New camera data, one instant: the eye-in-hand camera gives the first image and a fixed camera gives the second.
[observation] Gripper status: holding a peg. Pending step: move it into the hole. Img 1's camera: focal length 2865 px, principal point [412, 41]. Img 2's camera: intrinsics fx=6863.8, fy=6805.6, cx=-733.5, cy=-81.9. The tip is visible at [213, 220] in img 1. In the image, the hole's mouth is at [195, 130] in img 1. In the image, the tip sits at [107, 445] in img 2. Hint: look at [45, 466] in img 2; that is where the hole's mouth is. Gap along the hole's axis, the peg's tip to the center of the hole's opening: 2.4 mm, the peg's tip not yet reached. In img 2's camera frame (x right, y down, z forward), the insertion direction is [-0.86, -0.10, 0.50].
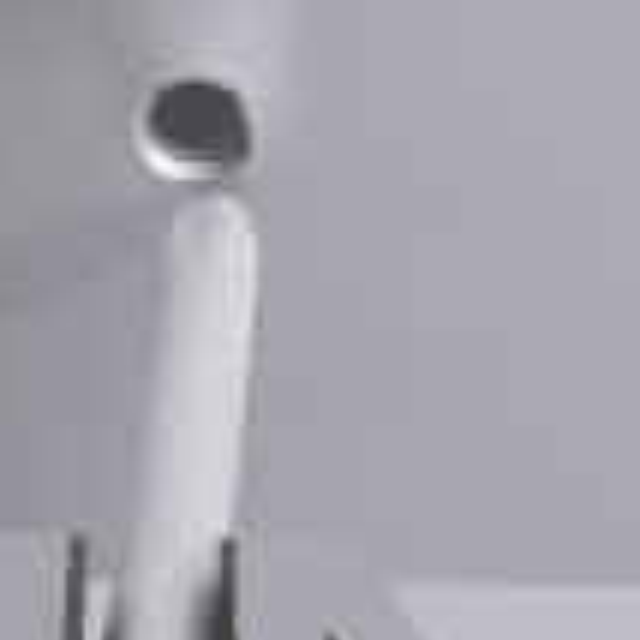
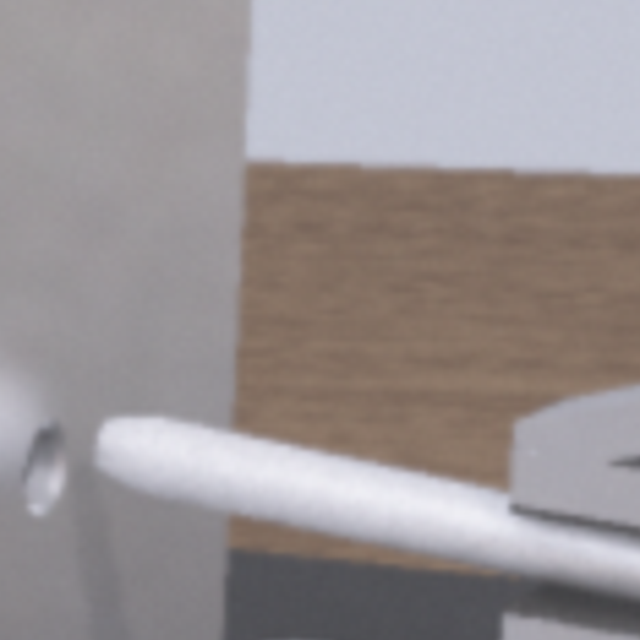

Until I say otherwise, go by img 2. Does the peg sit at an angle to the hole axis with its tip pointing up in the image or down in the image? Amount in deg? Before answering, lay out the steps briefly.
Tip at [107, 445]
30 mm back along its center line: [561, 545]
If it were straight, that would be at [564, 511]
The difference has a component of 34.4 px down in the image
At about 16.44 px/mm, that's 34.4 / 16.44 = 2.1 mm
Its tail end leans asin(2.1 / 30) = 4° that way, so its tip points up in the image
Answer: Up, 4 degrees

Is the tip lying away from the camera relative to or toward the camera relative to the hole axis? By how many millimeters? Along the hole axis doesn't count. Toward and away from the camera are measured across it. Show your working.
Img 2: tip at [107, 445], hole at [45, 466]
Img 1: tip at [213, 220], hole at [195, 130]
Let g be the gap along the axis, d the offset away from img 2's camera, and s the offset downward in img 2
s ≈ -1.9 mm
In img 2 it looks 3.6 mm out along the axis: 0.92 g + 0.4 d = 3.6
In img 1 it looks 4.6 mm out along the axis: 0.54 g + 0.81 d - 0.21 s = 4.6
Solving: g = 2.3 mm, d = 3.6 mm
Answer: Away, 3.6 mm

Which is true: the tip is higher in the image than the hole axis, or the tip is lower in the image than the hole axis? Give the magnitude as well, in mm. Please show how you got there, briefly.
Tip at [107, 445], hole at [45, 466]
Gap along the axis ≈ 2.4 mm
Pushed straight in, it lands at [71, 440]
Its miss has a component of 30.3 px up in the image
Scale that way ≈ 15.88 px/mm
Offset = 30.3 / 15.88 = 1.9 mm
Answer: Higher, 1.9 mm
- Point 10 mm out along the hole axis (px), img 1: [194, 244]
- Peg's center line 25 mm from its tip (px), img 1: [171, 553]
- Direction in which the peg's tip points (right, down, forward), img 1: [0.01, -0.52, 0.86]
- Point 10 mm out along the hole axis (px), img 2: [194, 488]
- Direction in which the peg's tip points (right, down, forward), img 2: [-0.86, -0.17, 0.49]
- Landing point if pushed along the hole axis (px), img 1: [213, 193]
